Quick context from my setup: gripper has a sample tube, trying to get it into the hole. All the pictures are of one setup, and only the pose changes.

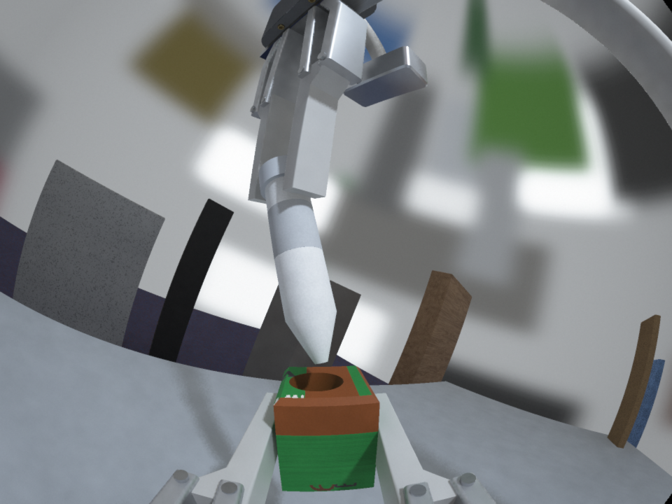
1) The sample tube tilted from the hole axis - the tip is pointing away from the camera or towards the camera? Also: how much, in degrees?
towards, 13 degrees

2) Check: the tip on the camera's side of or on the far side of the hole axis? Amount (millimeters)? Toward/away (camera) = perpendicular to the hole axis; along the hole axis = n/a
camera's side, 2.5 mm

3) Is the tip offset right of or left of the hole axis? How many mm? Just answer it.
right, 2.2 mm
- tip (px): (321, 362)
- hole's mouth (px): (316, 381)
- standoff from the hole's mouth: 9.1 mm

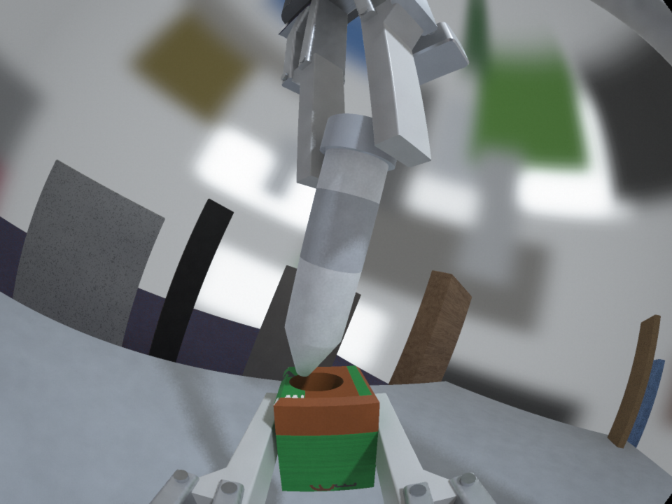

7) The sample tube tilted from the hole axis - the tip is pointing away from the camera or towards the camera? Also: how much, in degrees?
away, 18 degrees

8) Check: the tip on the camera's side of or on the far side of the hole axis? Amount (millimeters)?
camera's side, 4.1 mm

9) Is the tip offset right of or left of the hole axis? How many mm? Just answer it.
left, 5.4 mm
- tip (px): (302, 372)
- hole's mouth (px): (316, 381)
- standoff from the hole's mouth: 5.5 mm

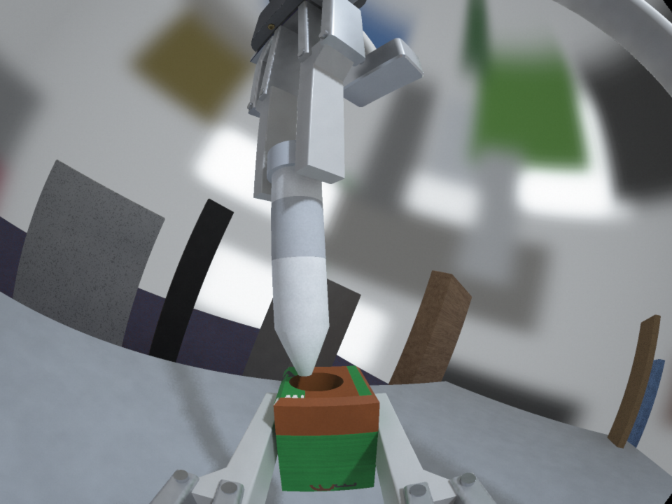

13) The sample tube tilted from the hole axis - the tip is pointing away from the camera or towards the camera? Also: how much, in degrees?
towards, 2 degrees

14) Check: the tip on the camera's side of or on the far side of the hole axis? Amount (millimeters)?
camera's side, 3.6 mm

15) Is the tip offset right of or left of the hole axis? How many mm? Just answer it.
left, 4.5 mm
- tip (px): (305, 374)
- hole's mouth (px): (316, 381)
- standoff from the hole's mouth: 4.5 mm

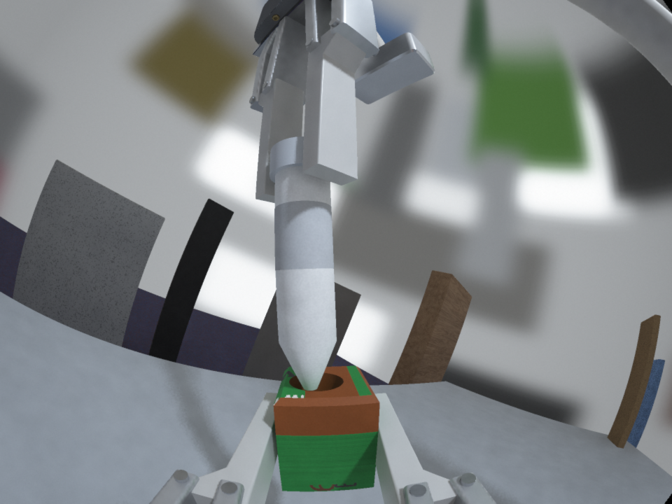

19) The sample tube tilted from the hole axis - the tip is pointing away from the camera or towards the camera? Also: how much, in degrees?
away, 2 degrees

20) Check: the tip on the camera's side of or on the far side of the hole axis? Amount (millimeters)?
camera's side, 8.3 mm

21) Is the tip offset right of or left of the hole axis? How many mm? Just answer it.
left, 2.4 mm
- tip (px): (310, 387)
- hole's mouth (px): (316, 381)
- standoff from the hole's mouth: 0.3 mm

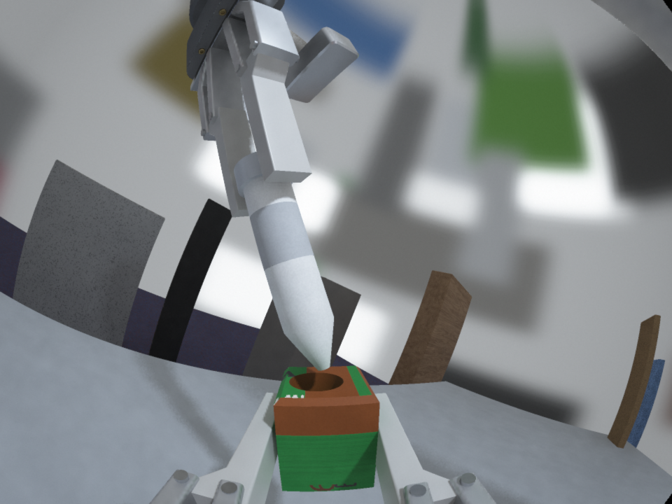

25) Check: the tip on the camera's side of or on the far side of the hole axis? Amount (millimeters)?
far side, 1.1 mm

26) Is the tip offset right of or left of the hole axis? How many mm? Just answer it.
right, 3.2 mm
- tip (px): (323, 367)
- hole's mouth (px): (316, 381)
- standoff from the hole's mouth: 5.6 mm

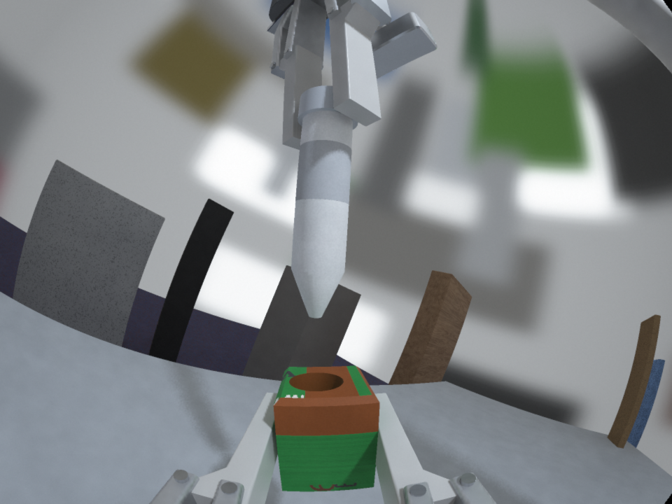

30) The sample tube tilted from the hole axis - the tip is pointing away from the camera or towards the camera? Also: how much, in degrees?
away, 10 degrees

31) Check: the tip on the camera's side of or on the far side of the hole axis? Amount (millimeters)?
far side, 2.2 mm

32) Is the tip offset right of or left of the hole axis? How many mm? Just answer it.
0.0 mm
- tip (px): (315, 316)
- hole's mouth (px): (316, 381)
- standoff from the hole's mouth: 27.9 mm

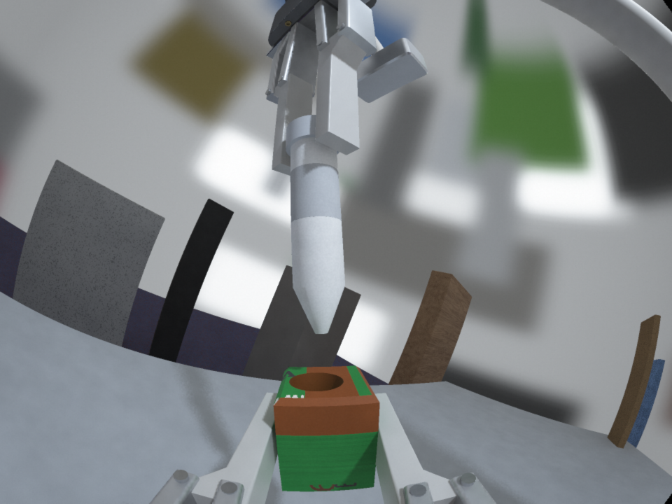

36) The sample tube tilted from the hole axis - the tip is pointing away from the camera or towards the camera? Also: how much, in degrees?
towards, 1 degree

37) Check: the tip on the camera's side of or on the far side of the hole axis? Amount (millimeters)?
far side, 1.8 mm

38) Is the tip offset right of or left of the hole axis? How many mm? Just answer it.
right, 2.4 mm
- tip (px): (321, 332)
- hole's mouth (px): (316, 381)
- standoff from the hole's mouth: 20.9 mm

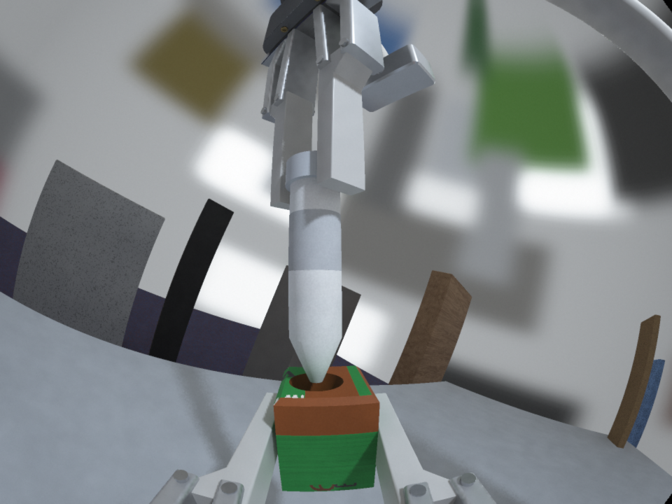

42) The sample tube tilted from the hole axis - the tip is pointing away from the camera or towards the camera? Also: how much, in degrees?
0 degrees

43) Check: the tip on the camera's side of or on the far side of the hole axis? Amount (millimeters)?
0.0 mm

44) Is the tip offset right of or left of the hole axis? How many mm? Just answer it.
0.0 mm
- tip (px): (316, 380)
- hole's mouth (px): (316, 381)
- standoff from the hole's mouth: 0.1 mm
